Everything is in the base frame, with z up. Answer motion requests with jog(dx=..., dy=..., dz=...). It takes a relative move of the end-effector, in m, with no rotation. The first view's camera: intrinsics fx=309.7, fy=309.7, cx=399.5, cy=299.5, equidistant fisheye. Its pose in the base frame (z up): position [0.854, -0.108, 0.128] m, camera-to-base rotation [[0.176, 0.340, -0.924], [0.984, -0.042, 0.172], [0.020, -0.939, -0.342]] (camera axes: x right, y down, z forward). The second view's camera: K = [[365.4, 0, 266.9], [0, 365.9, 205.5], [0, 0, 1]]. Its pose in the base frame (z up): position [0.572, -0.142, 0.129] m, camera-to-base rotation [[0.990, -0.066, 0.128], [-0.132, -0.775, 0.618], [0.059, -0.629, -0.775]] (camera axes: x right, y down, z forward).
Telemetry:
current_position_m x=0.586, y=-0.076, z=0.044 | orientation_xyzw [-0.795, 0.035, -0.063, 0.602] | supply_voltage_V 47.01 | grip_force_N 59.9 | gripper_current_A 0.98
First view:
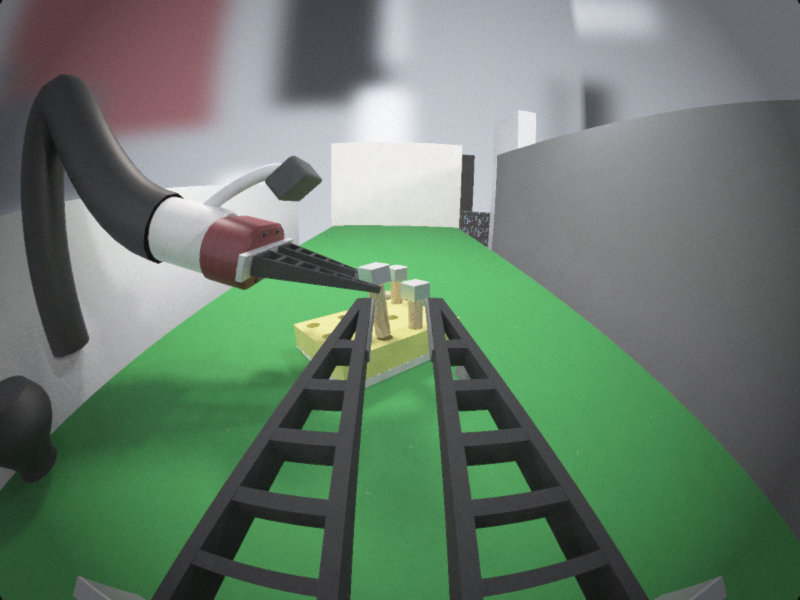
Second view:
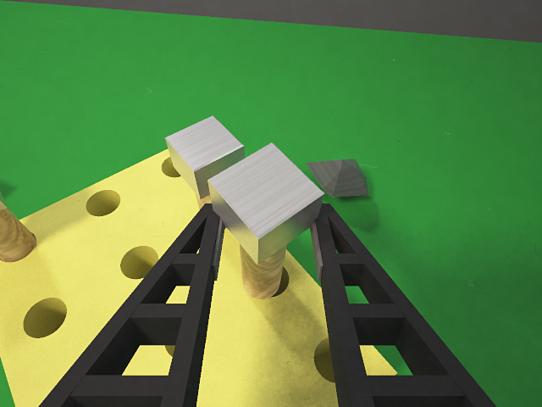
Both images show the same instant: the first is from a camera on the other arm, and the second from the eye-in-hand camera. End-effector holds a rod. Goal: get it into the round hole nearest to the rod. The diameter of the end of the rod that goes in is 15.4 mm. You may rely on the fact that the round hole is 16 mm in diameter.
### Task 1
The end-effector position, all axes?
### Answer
x=0.586, y=-0.076, z=0.044
